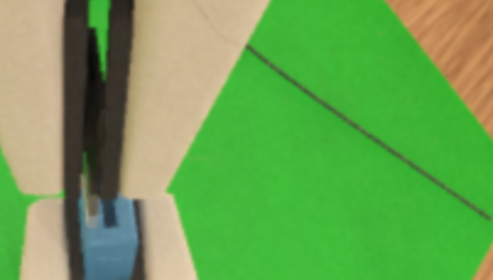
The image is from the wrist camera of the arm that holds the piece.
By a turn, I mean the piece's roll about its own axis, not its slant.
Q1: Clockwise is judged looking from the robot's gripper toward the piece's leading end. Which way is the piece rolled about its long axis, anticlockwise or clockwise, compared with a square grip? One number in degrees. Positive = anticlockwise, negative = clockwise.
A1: 9
